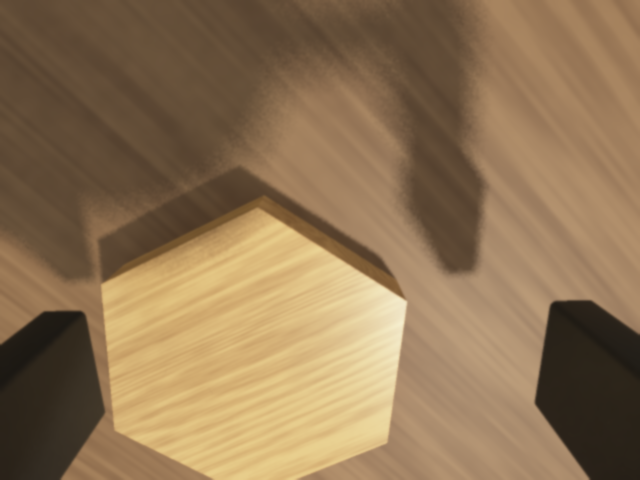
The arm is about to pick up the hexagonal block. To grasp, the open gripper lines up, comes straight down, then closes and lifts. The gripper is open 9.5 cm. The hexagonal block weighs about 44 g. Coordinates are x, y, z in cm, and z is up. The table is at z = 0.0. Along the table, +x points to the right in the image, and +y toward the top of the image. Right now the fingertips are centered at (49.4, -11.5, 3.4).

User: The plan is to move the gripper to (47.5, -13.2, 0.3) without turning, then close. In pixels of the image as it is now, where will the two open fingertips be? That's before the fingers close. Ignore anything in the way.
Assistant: (94, 352) and (417, 345)

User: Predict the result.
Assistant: It's held firmly, and lifts cleanly.
